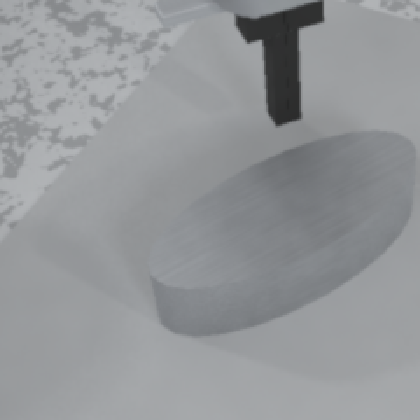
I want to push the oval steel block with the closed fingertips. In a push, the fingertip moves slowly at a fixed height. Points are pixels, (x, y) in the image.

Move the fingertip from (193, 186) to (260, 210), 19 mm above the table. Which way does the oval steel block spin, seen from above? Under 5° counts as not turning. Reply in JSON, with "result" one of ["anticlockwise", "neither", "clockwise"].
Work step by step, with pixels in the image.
In the image, it goes mostly right.
The center of mass is at (289, 229). Projected to the push's height, it's at (289, 223).
The push's line passes through the center of mass.
Pushing right, through the center of mass, slides it with almost no turn.
Answer: {"result": "neither"}
